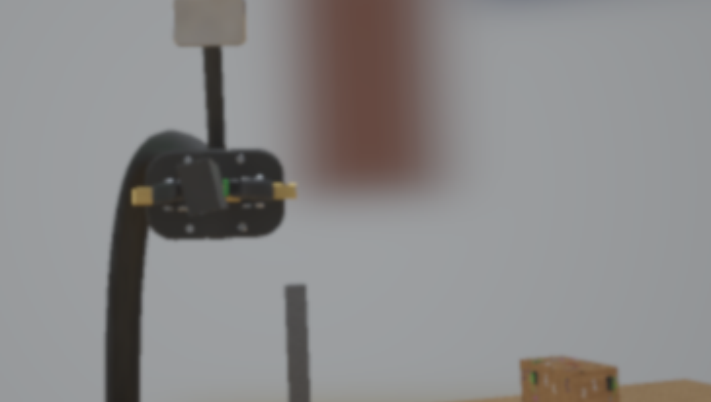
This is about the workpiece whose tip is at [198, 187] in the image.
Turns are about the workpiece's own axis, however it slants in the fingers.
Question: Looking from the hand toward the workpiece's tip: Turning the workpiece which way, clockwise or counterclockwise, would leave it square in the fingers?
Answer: counterclockwise
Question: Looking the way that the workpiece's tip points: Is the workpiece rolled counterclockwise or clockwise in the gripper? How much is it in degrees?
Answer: 12 deg clockwise
